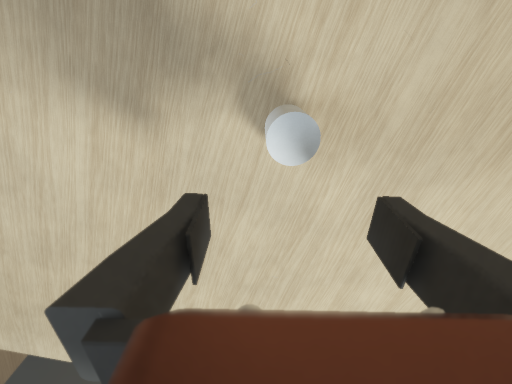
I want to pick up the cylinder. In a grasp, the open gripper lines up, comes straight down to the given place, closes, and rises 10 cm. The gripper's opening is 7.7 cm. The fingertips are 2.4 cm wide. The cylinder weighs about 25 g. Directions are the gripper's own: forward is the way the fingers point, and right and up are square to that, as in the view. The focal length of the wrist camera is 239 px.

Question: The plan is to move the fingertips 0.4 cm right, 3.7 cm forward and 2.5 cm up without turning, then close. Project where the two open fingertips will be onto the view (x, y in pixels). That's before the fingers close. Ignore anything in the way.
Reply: (225, 143) and (361, 144)

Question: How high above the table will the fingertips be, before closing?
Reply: 3.8 cm

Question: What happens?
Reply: The fingers miss it, and close on air.

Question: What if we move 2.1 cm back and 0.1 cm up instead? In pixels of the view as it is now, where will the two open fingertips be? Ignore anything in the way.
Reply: (199, 240) and (394, 244)

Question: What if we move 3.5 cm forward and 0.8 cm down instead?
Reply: (220, 196) and (344, 198)
